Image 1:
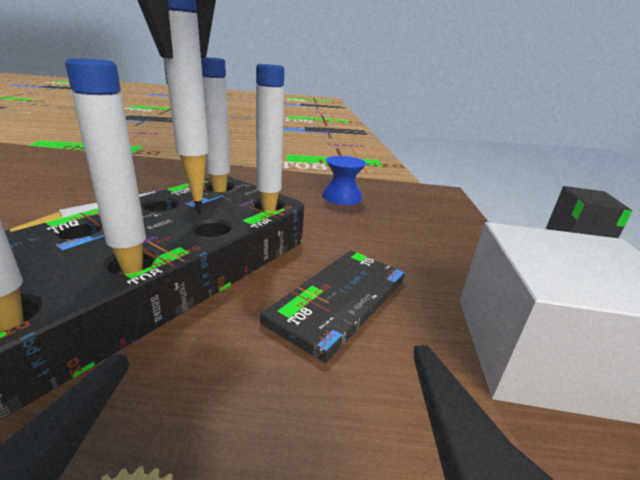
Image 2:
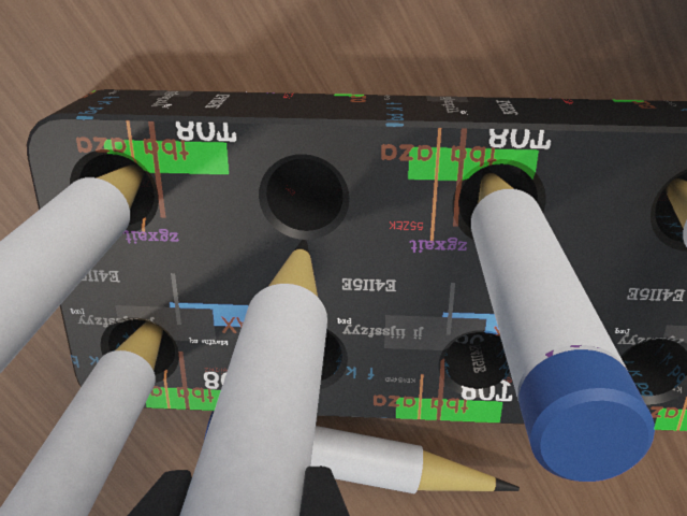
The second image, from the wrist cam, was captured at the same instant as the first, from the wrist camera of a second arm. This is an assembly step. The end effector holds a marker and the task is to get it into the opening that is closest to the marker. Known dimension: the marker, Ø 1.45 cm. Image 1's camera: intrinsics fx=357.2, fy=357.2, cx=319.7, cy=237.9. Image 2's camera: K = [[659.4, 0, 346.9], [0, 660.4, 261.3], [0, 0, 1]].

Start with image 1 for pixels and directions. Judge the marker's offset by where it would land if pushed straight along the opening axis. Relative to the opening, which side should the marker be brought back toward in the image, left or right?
Right
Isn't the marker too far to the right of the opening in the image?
No
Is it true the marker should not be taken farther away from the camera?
Yes
